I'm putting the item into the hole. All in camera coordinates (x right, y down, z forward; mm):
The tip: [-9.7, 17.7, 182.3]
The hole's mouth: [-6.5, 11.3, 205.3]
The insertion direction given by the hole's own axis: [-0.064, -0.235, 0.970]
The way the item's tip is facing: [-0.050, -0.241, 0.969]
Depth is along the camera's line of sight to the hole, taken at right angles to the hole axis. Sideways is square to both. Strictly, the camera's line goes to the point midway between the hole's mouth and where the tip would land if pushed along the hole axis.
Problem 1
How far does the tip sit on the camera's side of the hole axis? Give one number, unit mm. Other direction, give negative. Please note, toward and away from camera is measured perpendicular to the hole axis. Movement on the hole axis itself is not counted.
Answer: 0
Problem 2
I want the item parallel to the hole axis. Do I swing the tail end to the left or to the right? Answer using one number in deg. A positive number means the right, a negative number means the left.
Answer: 1
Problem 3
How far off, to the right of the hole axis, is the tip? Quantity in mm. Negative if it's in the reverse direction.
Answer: -5
